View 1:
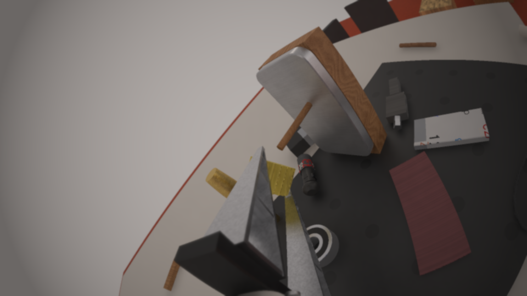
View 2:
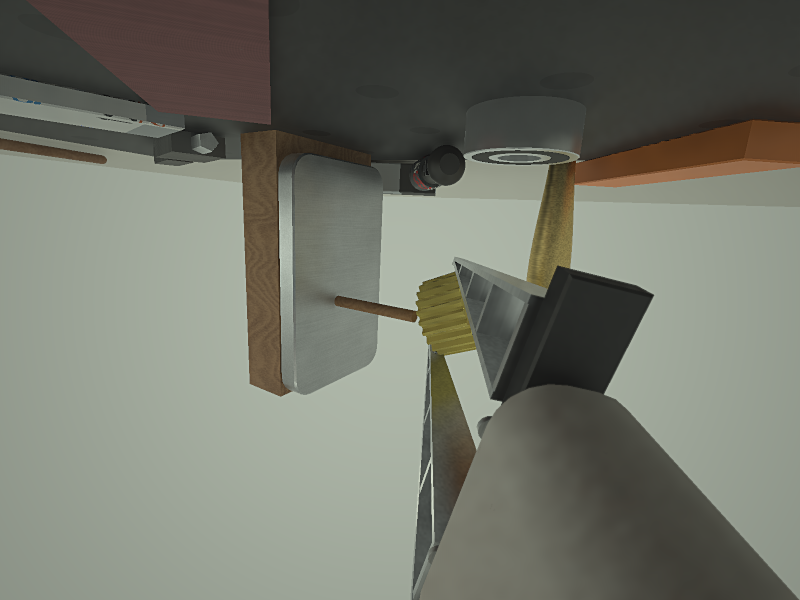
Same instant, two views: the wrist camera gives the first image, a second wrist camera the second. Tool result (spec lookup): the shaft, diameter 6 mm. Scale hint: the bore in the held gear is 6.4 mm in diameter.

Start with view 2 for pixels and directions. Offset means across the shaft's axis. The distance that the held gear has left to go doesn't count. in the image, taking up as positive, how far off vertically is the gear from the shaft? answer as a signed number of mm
+1.7 mm

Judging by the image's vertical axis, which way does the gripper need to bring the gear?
Down

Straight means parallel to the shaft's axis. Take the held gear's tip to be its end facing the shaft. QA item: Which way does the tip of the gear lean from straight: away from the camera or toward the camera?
The tip leans 4° away from the camera.

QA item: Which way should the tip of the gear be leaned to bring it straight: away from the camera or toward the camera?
The tip should be leaned 4° toward the camera.

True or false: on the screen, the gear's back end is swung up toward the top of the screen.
True
